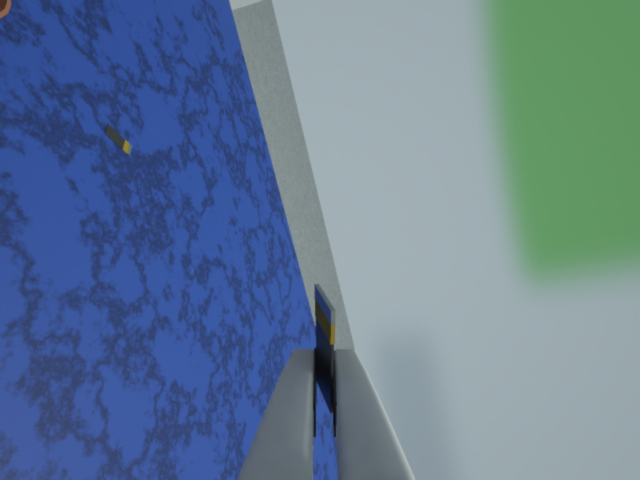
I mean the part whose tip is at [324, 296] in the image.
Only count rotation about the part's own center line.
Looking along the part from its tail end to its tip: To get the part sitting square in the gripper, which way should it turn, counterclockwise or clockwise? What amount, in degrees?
18 deg counterclockwise
